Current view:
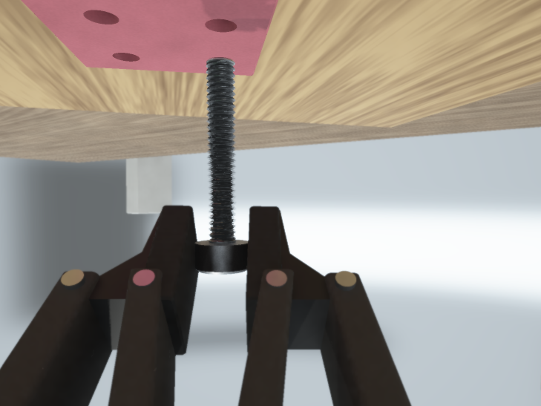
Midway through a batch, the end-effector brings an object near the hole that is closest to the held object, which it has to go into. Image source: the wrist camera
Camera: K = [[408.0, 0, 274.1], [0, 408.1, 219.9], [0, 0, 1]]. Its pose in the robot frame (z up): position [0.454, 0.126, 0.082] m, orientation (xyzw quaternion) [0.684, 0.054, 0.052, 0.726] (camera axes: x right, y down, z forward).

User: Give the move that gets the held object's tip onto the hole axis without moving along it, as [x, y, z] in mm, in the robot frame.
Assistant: [0.1, -1.0, 0.0]
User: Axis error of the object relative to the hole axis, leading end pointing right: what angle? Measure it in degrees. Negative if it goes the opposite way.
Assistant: -1
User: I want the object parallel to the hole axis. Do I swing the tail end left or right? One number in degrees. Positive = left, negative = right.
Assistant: +1
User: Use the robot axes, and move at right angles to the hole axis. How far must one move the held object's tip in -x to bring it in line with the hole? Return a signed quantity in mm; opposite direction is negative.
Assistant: -0.1
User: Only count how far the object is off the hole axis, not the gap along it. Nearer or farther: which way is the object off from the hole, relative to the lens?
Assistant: Nearer
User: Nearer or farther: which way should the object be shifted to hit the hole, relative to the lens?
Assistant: Farther
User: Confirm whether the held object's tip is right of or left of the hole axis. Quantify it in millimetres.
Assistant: left, 0.1 mm
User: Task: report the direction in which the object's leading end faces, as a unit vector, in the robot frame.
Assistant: [-0.01, 0.01, -1.00]
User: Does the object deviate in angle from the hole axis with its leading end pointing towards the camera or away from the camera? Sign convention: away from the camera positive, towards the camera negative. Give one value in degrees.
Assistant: 0
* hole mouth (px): [220, 25]
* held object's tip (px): [220, 61]
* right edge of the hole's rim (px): [236, 26]
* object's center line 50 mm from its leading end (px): [222, 244]
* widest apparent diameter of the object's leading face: 28 px
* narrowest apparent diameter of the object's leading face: 9 px
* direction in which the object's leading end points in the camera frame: [0.00, -1.00, -0.07]
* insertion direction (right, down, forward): [0.01, -1.00, -0.06]
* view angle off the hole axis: 68°
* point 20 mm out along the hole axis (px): [220, 100]
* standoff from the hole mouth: 9.8 mm
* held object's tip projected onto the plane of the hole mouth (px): [220, 24]
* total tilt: 1°
